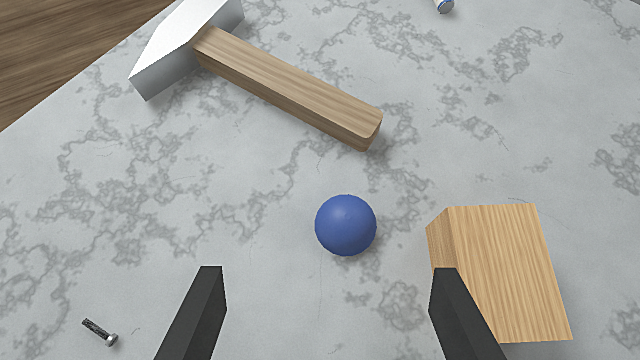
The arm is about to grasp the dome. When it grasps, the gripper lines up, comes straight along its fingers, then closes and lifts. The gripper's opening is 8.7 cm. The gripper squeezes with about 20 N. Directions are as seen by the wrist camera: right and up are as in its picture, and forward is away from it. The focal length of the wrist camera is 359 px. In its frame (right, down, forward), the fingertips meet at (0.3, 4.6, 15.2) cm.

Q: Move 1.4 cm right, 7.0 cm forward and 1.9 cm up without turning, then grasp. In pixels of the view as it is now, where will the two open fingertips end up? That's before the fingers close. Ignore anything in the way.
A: (277, 223) and (418, 224)

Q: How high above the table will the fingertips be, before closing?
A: 2.3 cm

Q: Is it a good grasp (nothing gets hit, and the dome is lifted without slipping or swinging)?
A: No
